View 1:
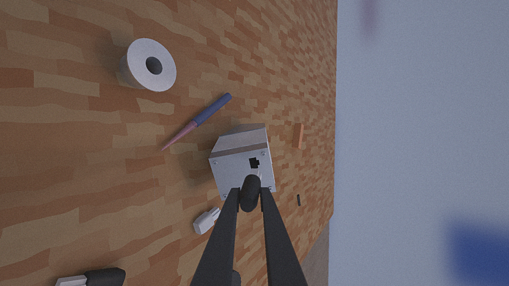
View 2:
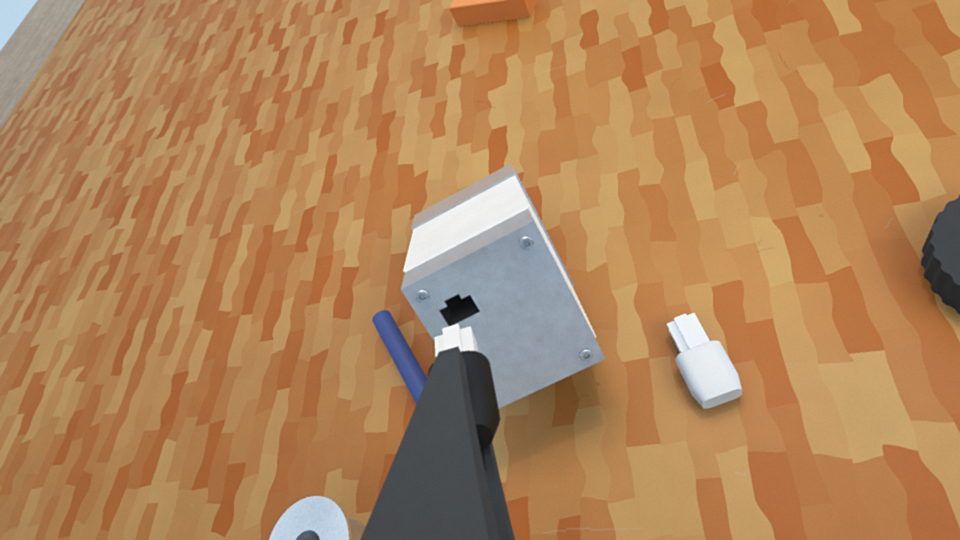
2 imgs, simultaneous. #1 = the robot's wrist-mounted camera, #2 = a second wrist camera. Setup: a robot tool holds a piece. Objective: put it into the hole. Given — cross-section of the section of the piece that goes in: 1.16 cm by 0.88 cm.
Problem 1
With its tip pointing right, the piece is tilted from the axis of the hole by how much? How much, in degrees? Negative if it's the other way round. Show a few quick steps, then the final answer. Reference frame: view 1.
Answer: Tip at (255, 174)
30 mm back along its center line: (249, 194)
If it were straight, that would be at (255, 193)
The difference has a component of 5.7 px left
At about 1.34 px/mm, that's 5.7 / 1.34 = 4.3 mm
Its back end leans asin(4.3 / 30) = 8° that way, so its tip points right
=> 8

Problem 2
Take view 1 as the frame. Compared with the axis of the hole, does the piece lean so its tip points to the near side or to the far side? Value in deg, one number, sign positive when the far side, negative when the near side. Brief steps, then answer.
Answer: If it were straight, the piece would be seen about 29° from end-on
It's seen about 31° from end-on
Its back end leans 31 - 29 = 2° to the far side, so its tip points to the near side
=> -2

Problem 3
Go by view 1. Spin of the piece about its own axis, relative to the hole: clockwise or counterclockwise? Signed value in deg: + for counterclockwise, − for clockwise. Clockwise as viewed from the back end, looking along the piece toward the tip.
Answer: -11

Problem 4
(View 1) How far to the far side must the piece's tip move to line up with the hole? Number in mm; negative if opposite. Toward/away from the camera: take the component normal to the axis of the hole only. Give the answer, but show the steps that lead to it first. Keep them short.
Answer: View 1: tip at (255, 174), hole at (253, 163)
View 2: tip at (455, 339), hole at (459, 310)
Let g be the gap along the axis, d the offset away from view 1's camera, and s the offset to the right in view 1
s ≈ 1.8 mm
In view 1 it looks 9.6 mm out along the axis: 0.43 g + 0.9 d - 0.01 s = 9.6
In view 2 it looks 8.8 mm out along the axis: 0.43 g - 0.26 d - 0.86 s = 8.8
Solving: g = 23.7 mm, d = -0.6 mm
=> 0.6
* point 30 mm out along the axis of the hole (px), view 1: (253, 178)
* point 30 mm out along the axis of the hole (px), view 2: (459, 354)
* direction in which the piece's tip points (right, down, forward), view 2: [-0.09, -0.48, 0.87]
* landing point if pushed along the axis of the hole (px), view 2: (456, 307)
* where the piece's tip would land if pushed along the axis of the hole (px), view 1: (255, 162)

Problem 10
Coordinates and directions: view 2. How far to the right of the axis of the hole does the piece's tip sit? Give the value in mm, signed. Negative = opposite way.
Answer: -1.2

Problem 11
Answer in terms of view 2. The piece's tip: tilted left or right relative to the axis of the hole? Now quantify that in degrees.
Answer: left, 4°
